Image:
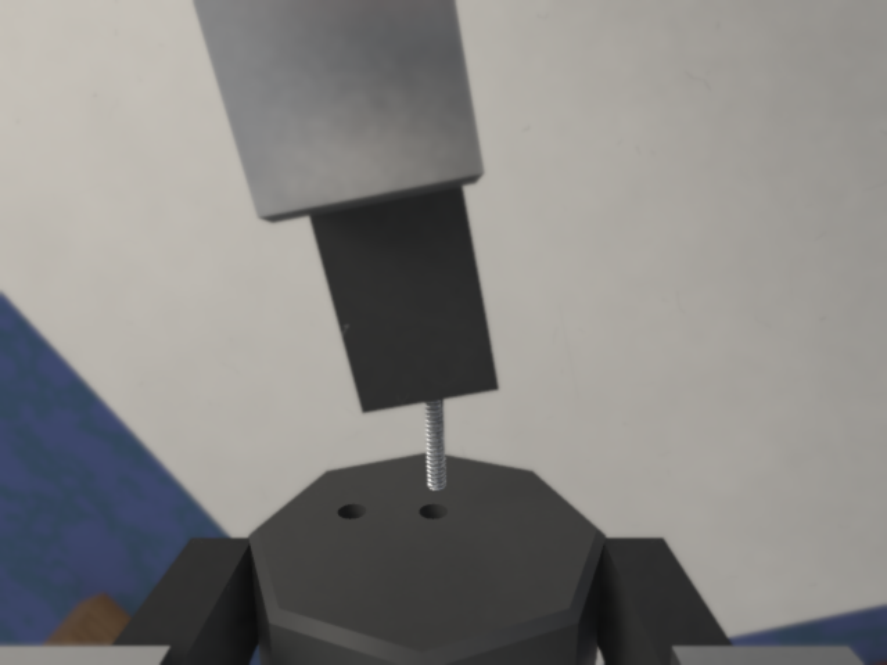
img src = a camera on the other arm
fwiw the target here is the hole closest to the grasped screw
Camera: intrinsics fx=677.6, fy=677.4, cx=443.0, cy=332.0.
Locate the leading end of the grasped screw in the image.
[436, 485]
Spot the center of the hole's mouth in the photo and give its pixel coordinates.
[433, 511]
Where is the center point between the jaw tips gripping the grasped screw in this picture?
[431, 364]
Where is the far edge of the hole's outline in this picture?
[433, 503]
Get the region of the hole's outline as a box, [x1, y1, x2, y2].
[419, 503, 447, 519]
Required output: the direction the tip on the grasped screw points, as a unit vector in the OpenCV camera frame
[0.02, 0.93, 0.37]
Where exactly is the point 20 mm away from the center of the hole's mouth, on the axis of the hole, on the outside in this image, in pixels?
[432, 394]
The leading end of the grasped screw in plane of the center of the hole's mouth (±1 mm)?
no
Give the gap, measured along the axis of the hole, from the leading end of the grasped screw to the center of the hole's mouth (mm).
5.1 mm
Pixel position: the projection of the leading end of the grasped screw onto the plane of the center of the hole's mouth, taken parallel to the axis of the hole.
[436, 514]
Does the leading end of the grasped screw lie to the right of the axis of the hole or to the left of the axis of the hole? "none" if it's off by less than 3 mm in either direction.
none
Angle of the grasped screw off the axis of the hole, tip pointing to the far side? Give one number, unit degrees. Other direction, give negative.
6
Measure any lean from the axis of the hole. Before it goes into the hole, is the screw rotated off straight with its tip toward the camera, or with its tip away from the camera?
It's rotated with its tip away from the camera.
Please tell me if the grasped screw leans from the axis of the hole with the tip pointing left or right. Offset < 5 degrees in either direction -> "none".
none
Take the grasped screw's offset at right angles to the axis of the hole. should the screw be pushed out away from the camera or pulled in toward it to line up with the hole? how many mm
pushed out away from the camera, 0.9 mm
